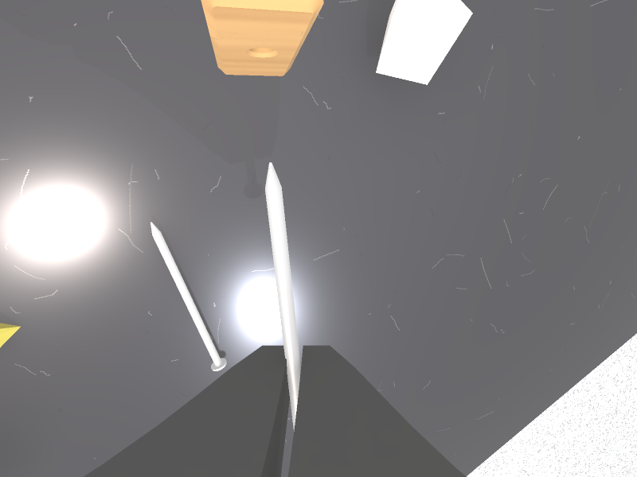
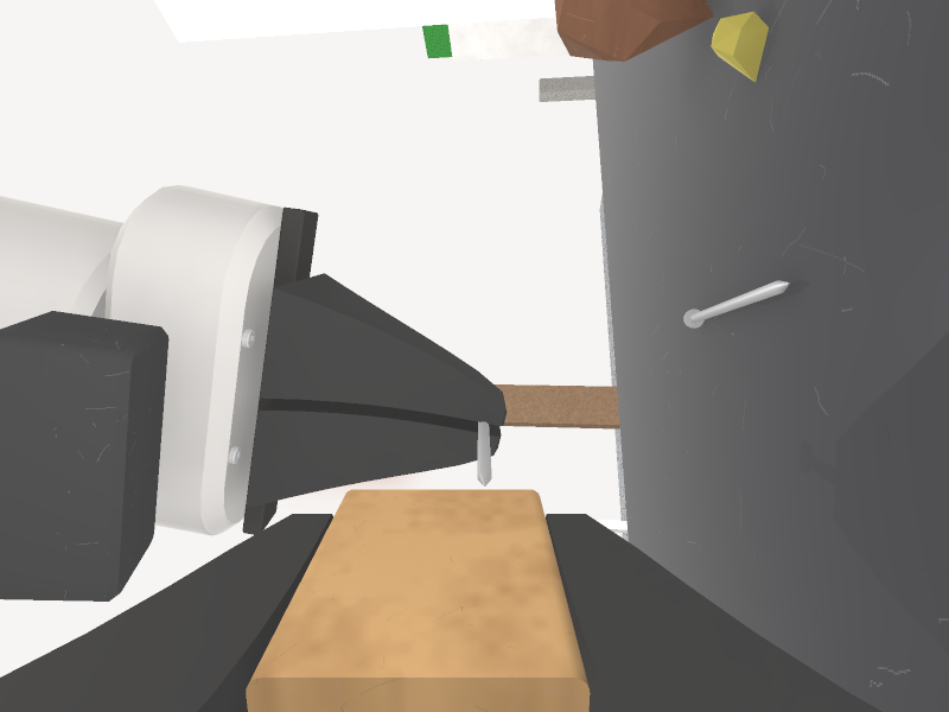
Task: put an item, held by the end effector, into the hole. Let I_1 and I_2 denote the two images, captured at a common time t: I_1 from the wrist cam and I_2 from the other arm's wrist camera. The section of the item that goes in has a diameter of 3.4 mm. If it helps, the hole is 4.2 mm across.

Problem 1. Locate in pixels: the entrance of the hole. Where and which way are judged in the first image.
[262, 52]

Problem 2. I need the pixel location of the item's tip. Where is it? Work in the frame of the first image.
[270, 162]

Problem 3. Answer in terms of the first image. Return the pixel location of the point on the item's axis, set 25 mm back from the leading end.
[283, 279]

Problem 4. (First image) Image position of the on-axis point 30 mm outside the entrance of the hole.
[271, 228]

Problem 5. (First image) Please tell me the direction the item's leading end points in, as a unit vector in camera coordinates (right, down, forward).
[-0.08, -0.97, -0.25]

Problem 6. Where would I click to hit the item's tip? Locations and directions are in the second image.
[484, 485]

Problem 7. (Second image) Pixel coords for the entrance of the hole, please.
[446, 525]

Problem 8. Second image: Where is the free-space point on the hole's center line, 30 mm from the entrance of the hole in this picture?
[452, 458]

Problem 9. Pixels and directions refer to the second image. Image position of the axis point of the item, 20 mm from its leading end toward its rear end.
[484, 454]

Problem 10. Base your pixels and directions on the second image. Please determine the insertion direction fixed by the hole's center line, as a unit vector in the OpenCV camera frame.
[0.00, 0.22, -0.98]

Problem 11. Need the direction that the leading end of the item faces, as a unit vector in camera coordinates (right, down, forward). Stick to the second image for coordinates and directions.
[-0.01, 0.16, -0.99]

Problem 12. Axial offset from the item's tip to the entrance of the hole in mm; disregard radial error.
18 mm

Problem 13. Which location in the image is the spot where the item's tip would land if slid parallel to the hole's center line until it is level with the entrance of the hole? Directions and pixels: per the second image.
[486, 530]

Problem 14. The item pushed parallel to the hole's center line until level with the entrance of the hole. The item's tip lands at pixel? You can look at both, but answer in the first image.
[265, 65]

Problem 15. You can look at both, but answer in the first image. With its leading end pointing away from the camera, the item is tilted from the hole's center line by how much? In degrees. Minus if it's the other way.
-1

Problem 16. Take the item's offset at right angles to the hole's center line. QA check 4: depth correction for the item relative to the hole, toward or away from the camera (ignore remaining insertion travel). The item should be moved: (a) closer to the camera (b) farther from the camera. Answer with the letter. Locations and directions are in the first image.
a

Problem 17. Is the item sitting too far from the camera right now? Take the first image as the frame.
Yes

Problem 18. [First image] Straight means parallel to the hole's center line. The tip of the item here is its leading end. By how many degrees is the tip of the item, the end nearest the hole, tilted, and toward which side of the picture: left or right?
3° to the left

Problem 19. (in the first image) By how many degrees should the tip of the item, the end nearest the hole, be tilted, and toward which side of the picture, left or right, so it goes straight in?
3° to the right
